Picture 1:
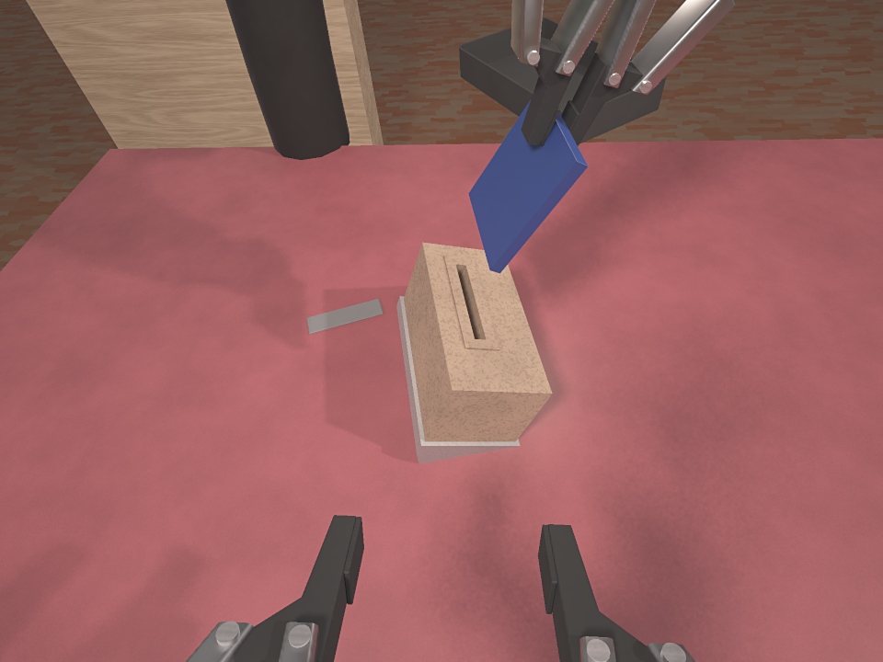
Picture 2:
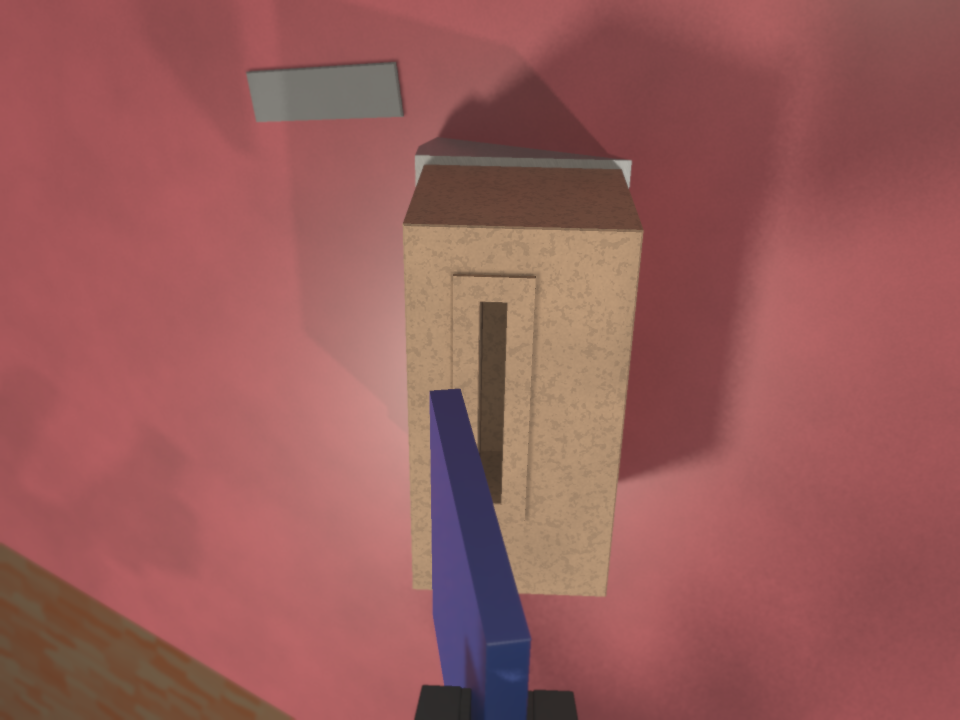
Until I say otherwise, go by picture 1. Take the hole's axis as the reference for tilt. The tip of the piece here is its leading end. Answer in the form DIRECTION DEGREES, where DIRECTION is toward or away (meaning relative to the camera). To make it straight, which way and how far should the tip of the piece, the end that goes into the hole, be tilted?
away 4
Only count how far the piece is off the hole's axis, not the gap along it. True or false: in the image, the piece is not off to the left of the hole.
False
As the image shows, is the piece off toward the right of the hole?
No
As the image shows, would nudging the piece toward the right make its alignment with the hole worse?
No
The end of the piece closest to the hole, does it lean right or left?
It leans left.
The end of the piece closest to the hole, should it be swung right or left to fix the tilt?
It should be swung right.
